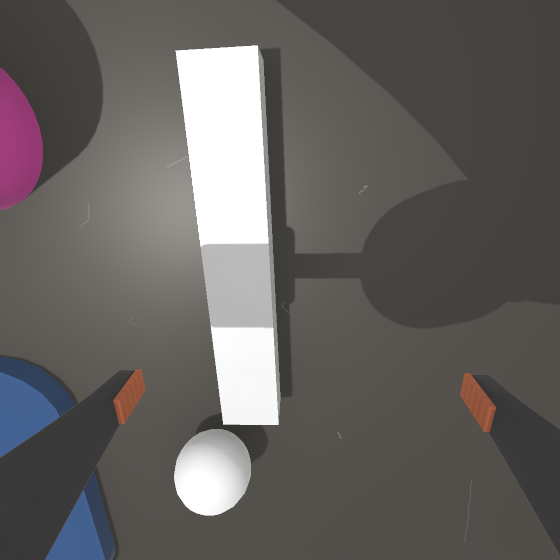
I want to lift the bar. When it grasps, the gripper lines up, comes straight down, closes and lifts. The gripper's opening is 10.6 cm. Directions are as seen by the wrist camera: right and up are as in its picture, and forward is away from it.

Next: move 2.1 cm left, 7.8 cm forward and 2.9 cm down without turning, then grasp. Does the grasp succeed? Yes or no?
Yes

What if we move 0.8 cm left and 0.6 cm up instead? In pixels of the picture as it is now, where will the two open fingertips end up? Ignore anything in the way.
(120, 360) and (437, 364)

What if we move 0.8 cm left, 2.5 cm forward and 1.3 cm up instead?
(149, 331) and (409, 333)

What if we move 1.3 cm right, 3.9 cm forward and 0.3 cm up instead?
(206, 349) and (444, 351)

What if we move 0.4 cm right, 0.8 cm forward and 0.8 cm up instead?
(164, 352) and (461, 355)
